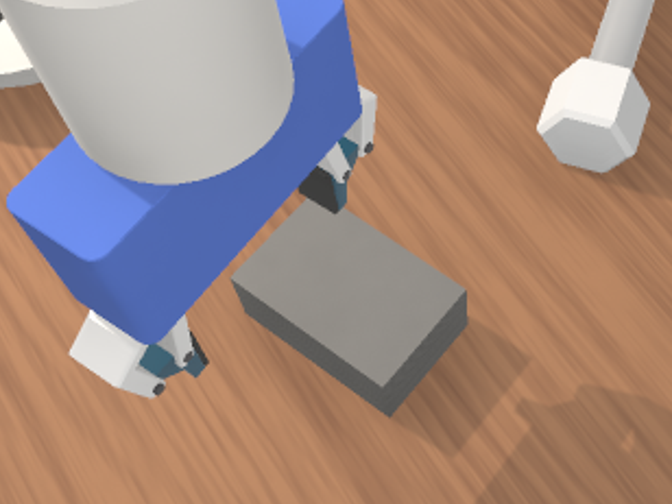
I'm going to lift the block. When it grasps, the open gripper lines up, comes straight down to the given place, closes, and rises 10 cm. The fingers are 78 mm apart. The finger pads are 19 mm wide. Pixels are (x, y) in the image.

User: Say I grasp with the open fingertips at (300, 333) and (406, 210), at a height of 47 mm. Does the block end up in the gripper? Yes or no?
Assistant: No
